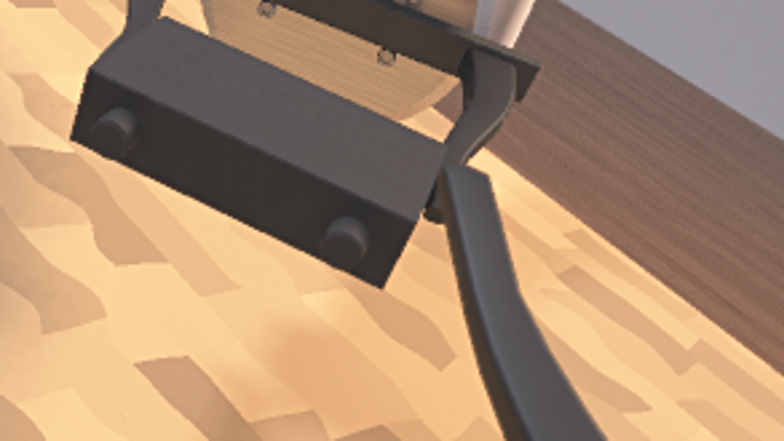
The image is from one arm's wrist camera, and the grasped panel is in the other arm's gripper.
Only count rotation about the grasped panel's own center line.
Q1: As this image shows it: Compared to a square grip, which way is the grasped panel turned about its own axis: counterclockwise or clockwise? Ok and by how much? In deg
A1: 0°
